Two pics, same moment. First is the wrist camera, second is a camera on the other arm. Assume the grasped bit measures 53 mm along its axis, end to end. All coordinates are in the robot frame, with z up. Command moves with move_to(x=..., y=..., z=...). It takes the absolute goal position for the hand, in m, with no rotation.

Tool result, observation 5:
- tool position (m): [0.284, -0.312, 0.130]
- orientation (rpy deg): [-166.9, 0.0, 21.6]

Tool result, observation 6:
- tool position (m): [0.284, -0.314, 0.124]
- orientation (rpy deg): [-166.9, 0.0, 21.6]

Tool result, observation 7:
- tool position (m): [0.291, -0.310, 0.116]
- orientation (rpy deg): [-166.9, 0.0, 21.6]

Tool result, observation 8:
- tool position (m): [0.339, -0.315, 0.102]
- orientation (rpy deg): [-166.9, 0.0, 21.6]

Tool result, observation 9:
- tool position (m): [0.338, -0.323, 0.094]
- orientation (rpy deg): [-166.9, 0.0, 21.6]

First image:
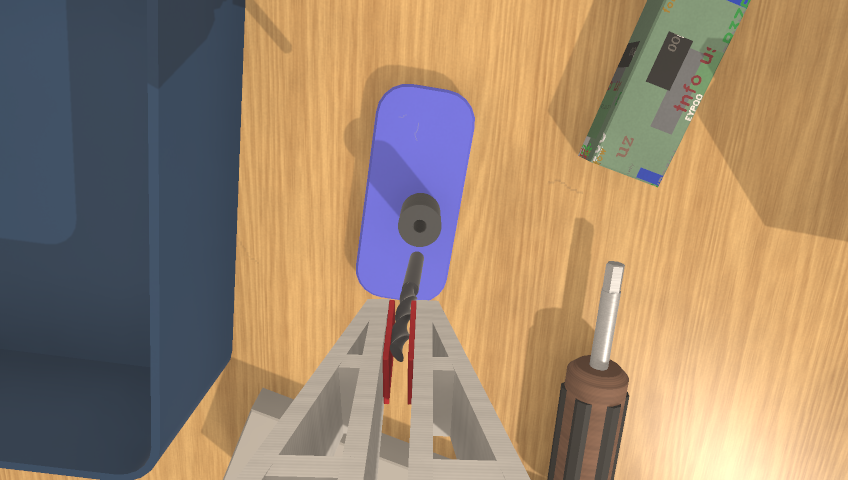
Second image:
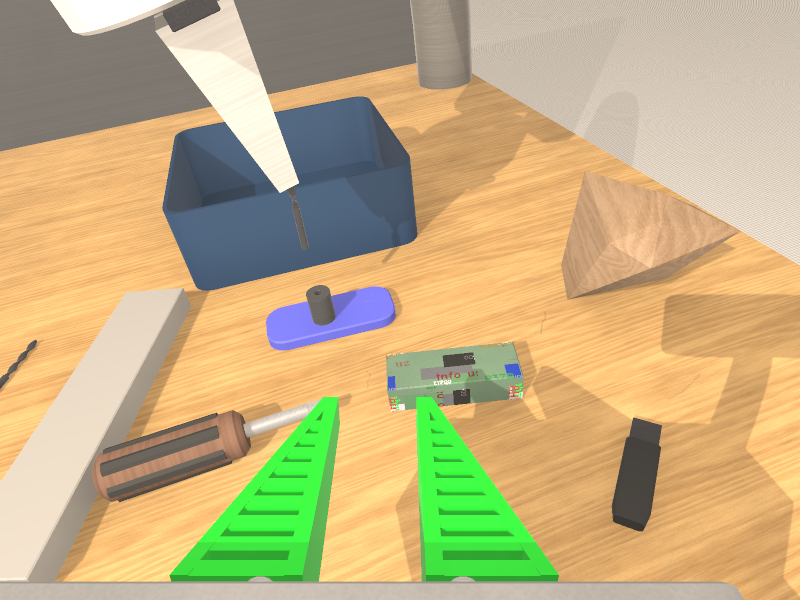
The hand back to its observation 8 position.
move_to(x=0.339, y=-0.315, z=0.102)
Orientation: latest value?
[-166.9, 0.0, 21.6]
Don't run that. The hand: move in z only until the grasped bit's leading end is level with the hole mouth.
move_to(x=0.338, y=-0.323, z=0.064)
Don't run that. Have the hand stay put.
move_to(x=0.338, y=-0.323, z=0.094)
